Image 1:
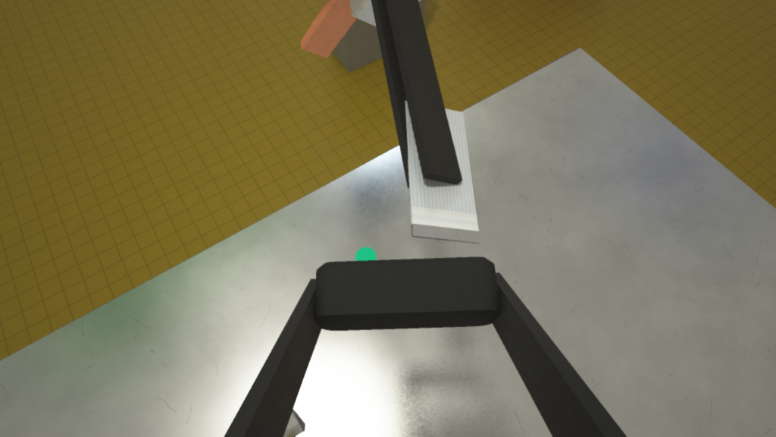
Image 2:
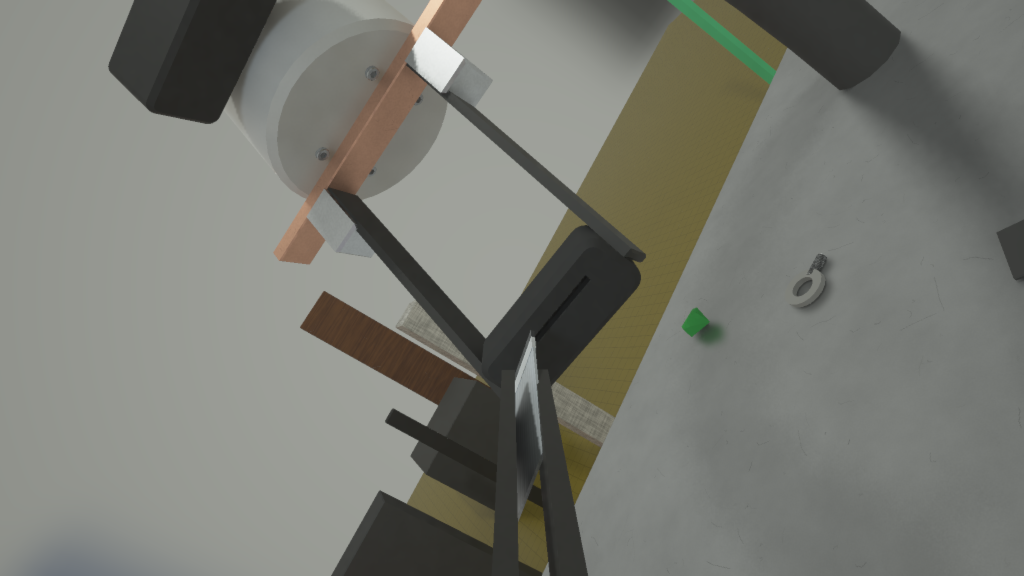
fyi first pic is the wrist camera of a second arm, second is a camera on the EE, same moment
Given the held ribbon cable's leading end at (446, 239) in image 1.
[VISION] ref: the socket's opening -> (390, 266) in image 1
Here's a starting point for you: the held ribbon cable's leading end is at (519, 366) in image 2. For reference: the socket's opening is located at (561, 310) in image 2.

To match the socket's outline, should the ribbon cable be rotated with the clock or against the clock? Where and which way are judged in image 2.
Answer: with
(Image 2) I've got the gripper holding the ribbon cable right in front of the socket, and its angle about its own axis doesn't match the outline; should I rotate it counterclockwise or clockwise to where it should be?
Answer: Rotate it 19° clockwise.
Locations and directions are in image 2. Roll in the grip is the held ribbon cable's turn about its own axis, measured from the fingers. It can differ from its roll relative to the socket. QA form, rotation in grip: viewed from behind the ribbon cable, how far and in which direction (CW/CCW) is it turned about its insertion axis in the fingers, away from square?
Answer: 18° CW
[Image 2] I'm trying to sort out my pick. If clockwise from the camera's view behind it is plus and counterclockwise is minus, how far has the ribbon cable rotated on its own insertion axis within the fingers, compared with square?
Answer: 18°
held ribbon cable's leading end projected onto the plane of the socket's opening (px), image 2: (519, 354)
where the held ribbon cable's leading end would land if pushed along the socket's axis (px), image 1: (448, 262)
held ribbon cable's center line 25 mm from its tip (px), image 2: (521, 419)
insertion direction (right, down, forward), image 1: [0.03, 0.90, -0.44]
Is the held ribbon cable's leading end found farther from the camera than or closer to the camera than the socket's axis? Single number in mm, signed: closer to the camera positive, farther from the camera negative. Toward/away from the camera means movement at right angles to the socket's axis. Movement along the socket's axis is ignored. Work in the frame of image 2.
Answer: -11.8
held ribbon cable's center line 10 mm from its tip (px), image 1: (444, 210)
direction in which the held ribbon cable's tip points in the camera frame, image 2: [0.00, -0.35, 0.94]
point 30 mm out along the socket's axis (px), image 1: (387, 180)
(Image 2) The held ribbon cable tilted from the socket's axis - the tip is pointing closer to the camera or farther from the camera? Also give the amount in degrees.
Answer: 0°
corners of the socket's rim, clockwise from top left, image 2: (585, 276), (590, 280), (537, 343), (532, 339)
